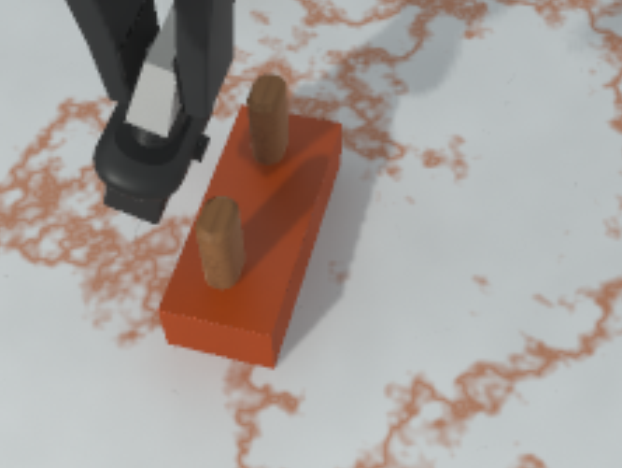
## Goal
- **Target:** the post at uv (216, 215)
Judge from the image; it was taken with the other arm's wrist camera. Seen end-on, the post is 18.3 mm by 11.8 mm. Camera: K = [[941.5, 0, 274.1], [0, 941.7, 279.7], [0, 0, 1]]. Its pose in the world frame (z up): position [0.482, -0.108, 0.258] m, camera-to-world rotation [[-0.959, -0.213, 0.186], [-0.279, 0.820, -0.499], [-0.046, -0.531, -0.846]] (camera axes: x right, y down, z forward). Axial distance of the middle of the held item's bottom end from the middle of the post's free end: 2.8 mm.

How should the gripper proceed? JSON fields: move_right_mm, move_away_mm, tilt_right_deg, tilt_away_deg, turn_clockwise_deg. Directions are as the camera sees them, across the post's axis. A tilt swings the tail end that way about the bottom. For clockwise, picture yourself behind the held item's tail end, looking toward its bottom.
{"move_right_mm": 20.3, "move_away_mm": -15.7, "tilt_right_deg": -15, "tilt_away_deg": 9, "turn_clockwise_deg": 0}
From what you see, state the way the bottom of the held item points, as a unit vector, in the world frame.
[0.29, 0.00, -0.96]
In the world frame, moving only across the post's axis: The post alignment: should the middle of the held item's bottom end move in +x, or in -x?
-x
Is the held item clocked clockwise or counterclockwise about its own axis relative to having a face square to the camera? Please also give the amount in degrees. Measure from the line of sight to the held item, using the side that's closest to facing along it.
Clockwise, 10°
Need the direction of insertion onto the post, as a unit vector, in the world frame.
[0.00, 0.00, -1.00]
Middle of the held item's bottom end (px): (143,184)
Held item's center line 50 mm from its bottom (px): (164,86)
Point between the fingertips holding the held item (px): (172,77)
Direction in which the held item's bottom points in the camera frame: [-0.23, 0.44, 0.87]
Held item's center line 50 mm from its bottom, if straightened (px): (113,71)
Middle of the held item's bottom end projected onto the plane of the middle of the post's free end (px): (145,189)
